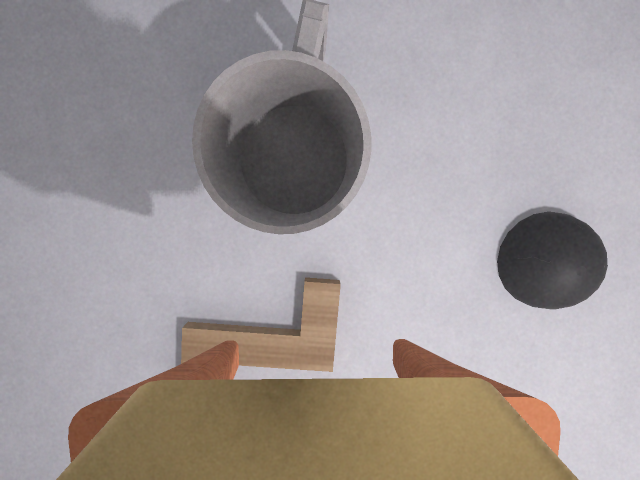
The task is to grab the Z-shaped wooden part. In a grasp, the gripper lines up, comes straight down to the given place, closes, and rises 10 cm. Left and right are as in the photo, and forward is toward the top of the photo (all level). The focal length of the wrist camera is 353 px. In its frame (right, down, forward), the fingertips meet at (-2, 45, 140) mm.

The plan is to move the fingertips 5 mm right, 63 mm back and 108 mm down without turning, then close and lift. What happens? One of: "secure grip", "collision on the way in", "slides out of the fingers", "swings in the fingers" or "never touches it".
collision on the way in
